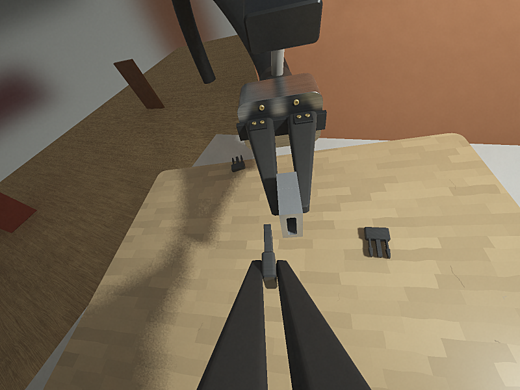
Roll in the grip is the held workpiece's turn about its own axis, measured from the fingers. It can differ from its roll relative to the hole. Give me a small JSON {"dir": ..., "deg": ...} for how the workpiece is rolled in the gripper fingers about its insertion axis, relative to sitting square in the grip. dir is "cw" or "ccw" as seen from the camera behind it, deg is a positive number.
{"dir": "ccw", "deg": 7.4}
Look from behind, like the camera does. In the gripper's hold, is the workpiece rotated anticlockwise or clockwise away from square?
It's rotated anticlockwise by 7.4 degrees.
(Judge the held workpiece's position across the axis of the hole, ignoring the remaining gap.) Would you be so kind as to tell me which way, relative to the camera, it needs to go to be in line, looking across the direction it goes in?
Toward the camera
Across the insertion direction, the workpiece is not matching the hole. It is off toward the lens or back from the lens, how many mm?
Back from the lens, 4.1 mm.
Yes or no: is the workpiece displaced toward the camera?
No
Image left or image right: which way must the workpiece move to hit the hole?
Image right
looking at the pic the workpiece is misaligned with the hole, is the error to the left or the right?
to the left
